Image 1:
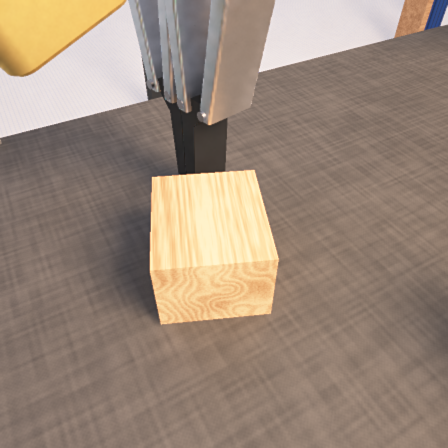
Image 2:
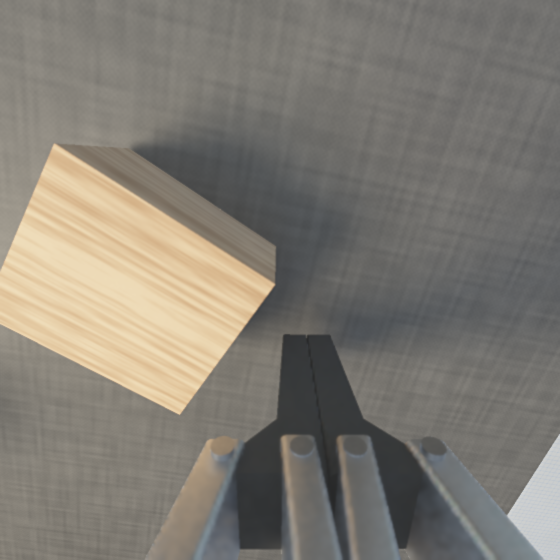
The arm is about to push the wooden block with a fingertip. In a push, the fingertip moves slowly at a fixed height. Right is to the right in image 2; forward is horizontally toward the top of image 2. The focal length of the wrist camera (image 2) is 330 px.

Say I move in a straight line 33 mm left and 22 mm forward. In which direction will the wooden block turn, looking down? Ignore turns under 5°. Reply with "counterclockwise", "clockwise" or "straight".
straight
